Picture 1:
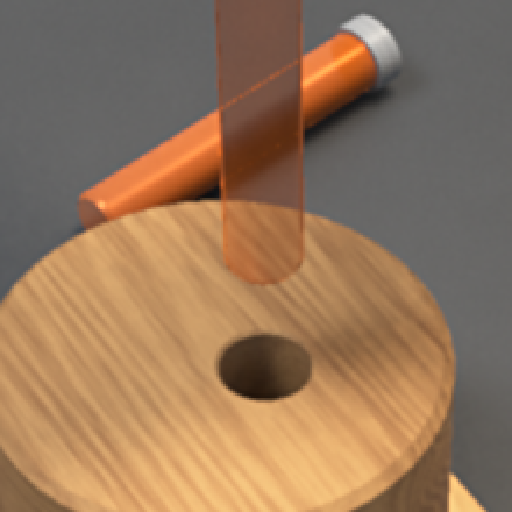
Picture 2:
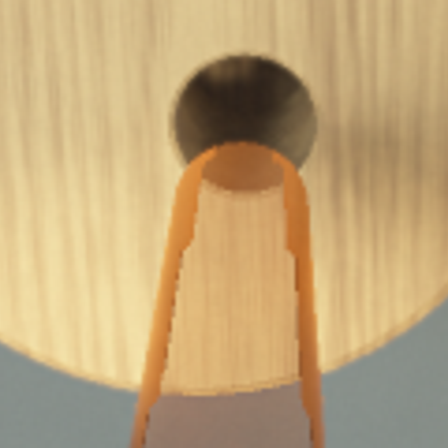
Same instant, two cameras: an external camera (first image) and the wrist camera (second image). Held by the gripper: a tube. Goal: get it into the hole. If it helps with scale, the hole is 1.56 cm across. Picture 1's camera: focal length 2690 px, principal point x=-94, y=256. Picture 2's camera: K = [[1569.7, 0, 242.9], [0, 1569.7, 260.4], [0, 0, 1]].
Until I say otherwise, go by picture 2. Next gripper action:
It's lined up and straight, so push it straight in.
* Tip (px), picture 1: x=263, y=259
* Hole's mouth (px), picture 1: x=265, y=364
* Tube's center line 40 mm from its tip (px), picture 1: x=259, y=66
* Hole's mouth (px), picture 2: x=245, y=126
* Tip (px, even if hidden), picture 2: x=241, y=204
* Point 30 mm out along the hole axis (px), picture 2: x=239, y=219
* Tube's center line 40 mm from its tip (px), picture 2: x=231, y=391
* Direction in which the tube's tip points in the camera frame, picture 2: [0.02, -0.36, 0.93]
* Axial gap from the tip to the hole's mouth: 24.5 mm
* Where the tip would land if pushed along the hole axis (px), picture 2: x=246, y=130
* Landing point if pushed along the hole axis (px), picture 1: x=266, y=366
